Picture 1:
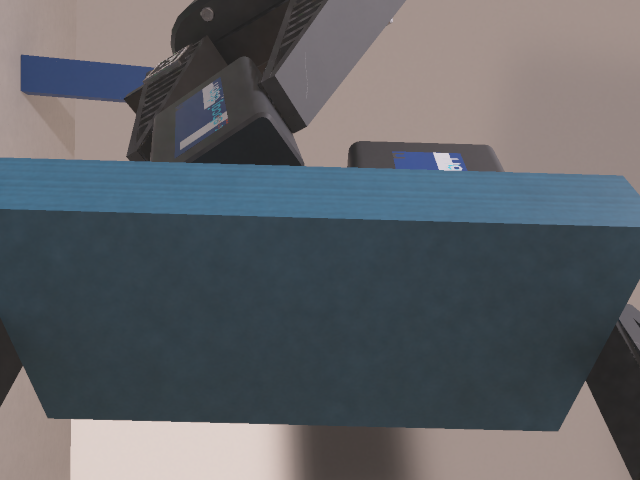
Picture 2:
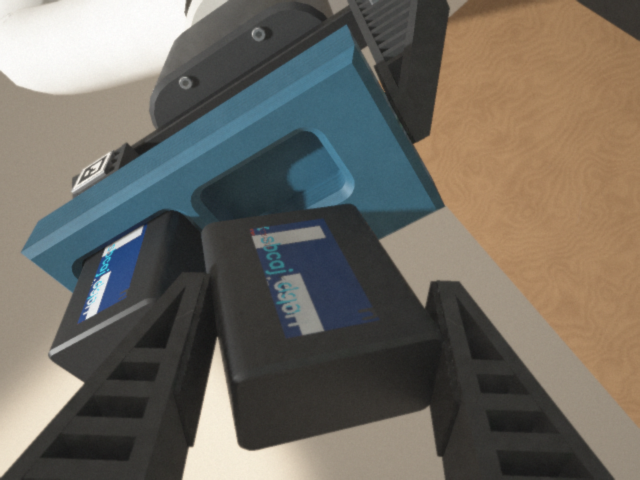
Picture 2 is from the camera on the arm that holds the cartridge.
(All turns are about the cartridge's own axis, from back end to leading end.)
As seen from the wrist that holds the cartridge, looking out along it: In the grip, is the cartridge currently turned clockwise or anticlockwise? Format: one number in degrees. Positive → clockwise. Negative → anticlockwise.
-1
